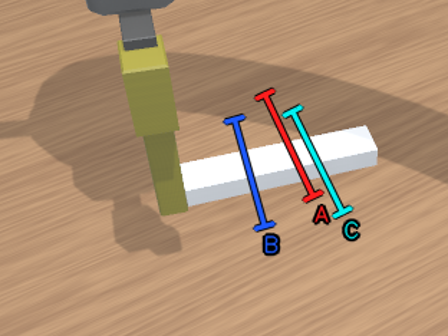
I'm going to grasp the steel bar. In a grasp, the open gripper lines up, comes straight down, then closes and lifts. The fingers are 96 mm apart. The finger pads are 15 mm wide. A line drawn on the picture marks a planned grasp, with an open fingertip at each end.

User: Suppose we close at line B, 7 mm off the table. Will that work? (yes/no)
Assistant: yes
